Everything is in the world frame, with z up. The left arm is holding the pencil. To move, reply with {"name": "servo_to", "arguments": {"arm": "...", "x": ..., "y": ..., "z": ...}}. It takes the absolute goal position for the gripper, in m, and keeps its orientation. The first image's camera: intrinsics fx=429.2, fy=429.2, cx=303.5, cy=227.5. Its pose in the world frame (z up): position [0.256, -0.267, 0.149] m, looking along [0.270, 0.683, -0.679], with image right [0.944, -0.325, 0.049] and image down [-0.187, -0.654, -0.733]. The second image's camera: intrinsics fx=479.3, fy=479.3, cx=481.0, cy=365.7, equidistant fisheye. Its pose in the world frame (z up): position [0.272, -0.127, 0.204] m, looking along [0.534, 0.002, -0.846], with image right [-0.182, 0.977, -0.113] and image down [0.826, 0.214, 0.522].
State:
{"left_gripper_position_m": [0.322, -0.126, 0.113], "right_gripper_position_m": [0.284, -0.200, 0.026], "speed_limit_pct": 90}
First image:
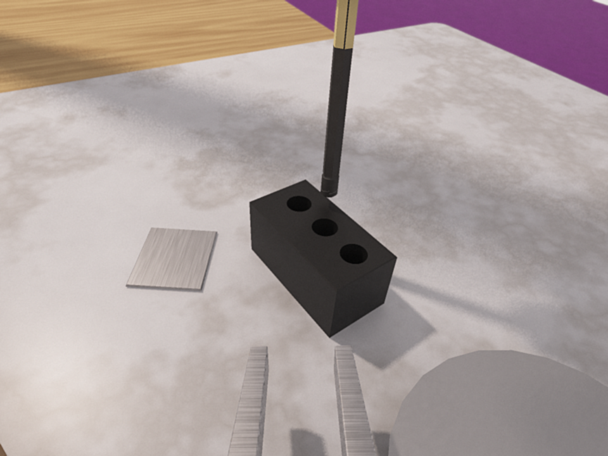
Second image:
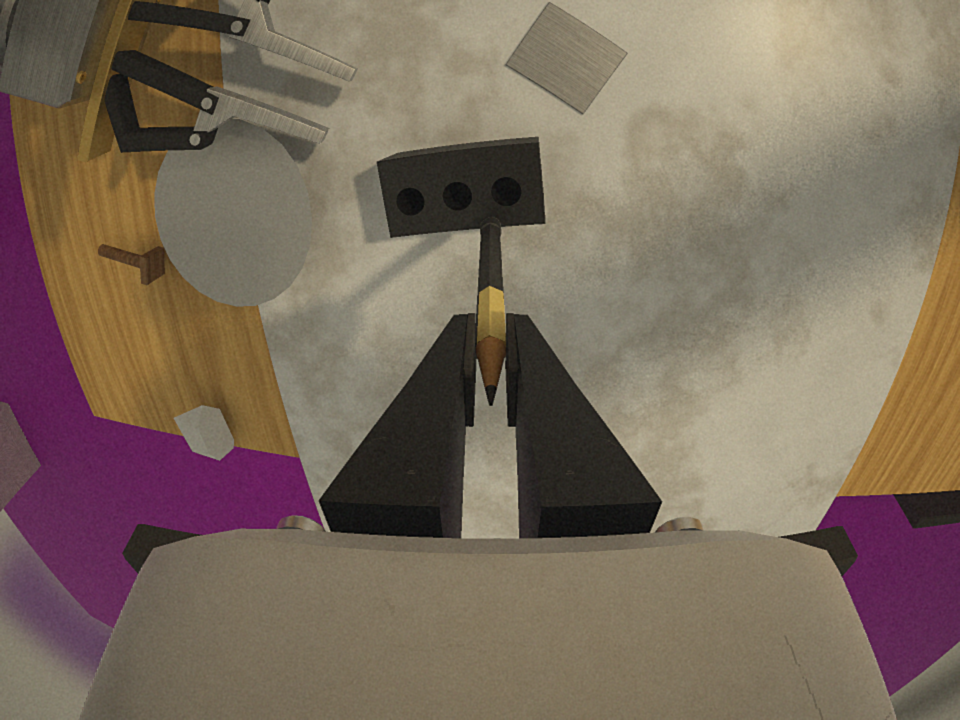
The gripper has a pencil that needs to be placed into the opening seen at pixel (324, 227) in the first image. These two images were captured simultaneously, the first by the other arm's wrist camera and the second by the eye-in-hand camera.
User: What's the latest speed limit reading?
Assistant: 90%
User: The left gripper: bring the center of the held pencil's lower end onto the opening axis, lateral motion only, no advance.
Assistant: {"name": "servo_to", "arguments": {"arm": "left", "x": 0.315, "y": -0.140, "z": 0.113}}
